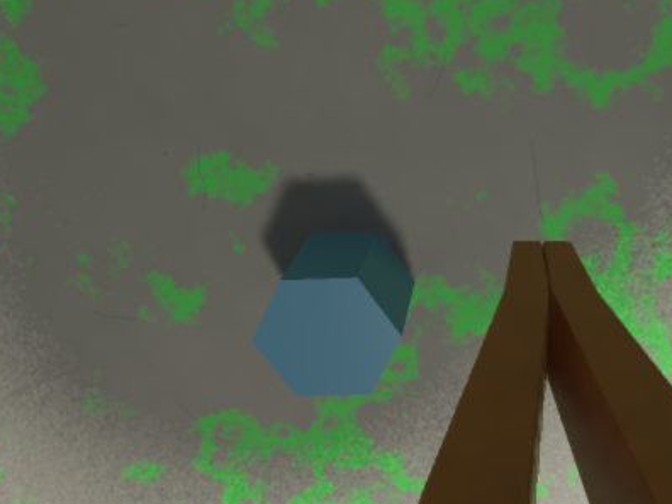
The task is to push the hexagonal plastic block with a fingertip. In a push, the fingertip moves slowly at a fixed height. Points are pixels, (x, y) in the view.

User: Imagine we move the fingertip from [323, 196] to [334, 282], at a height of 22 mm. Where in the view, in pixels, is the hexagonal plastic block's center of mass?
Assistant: [339, 309]

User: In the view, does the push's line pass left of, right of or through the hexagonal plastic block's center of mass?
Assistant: Through it

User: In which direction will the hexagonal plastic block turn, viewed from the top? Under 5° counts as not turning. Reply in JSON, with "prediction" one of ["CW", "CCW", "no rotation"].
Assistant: {"prediction": "no rotation"}
